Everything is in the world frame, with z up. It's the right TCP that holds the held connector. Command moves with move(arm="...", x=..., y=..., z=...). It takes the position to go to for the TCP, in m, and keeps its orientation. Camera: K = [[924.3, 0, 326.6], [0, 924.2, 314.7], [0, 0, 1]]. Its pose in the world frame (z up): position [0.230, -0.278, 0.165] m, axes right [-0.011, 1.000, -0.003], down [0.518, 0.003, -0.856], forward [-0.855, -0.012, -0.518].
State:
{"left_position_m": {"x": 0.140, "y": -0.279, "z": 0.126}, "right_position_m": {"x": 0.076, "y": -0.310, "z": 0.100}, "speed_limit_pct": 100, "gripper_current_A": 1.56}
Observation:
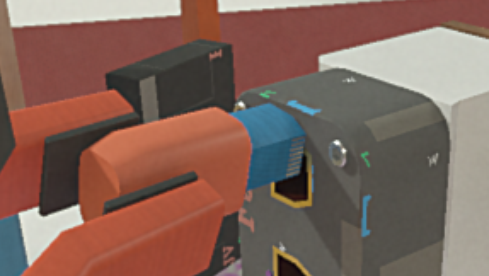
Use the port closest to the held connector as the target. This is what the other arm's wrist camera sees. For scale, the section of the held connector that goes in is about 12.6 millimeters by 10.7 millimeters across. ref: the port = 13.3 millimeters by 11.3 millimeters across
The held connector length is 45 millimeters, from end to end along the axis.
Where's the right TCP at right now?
{"x": 0.076, "y": -0.310, "z": 0.100}
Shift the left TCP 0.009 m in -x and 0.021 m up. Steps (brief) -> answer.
Now at {"x": 0.140, "y": -0.279, "z": 0.126}
Move by {"x": -0.009, "y": 0.000, "z": 0.021}
x: 0.140 - 0.009 = 0.131
y: -0.279 + 0.000 = -0.279
z: 0.126 + 0.021 = 0.147
Answer: move(arm="left", x=0.131, y=-0.279, z=0.147)
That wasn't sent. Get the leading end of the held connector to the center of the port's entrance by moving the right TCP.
move(arm="right", x=0.076, y=-0.309, z=0.094)
